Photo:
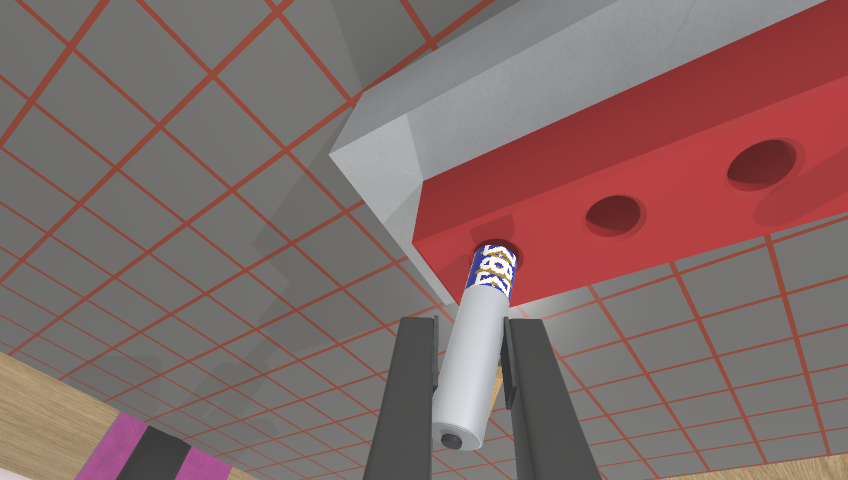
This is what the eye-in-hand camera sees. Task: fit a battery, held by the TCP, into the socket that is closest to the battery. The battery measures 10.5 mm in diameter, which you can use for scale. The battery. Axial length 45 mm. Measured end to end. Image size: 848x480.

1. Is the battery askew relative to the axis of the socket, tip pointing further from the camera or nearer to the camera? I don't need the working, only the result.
nearer
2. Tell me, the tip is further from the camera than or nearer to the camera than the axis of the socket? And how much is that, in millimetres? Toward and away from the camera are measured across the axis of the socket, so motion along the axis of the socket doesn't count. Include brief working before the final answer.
Tip at (495, 259), socket at (495, 259)
Gap along the axis ≈ 3.7 mm
Pushed straight in, it lands at (495, 249)
Its miss has a component of 10.2 px nearer to the camera
Scale that way ≈ 2.92 px/mm
Offset = 10.2 / 2.92 = 3.5 mm
=> nearer, 3.5 mm
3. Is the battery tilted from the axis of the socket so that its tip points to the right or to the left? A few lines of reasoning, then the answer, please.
Tip at (495, 259)
30 mm back along its center line: (469, 367)
If it were straight, that would be at (500, 365)
The difference has a component of 31.5 px to the left
At about 5.21 px/mm, that's 31.5 / 5.21 = 6.0 mm
Its tail end leans asin(6.0 / 30) = 12° that way, so its tip points to the right
=> right
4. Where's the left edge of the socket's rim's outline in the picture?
(472, 260)
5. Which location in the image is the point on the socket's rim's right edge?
(519, 258)
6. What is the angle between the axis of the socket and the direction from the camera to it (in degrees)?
43°
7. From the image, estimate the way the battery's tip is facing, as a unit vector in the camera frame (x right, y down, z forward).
[0.29, -0.67, 0.68]
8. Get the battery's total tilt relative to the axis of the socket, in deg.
12°
